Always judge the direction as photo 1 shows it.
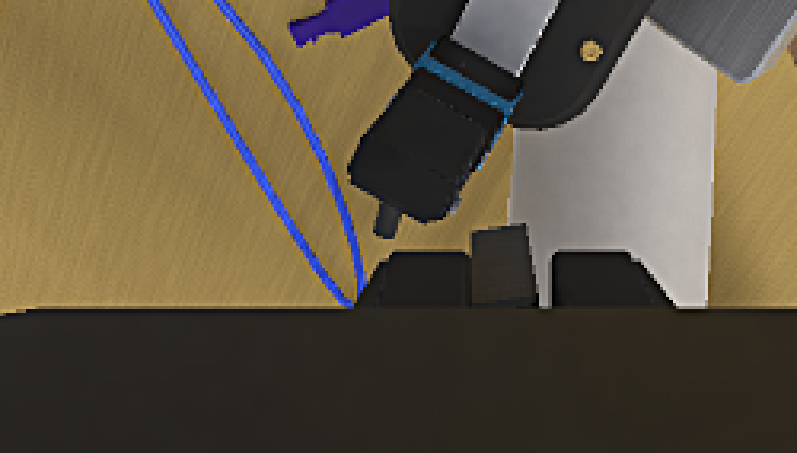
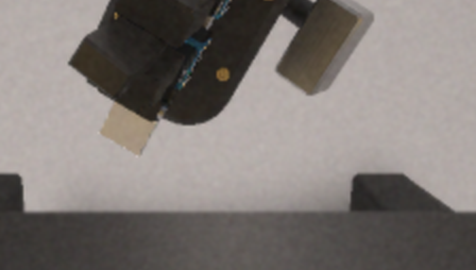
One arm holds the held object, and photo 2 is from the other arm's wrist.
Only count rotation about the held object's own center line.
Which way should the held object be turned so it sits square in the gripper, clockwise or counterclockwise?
Clockwise
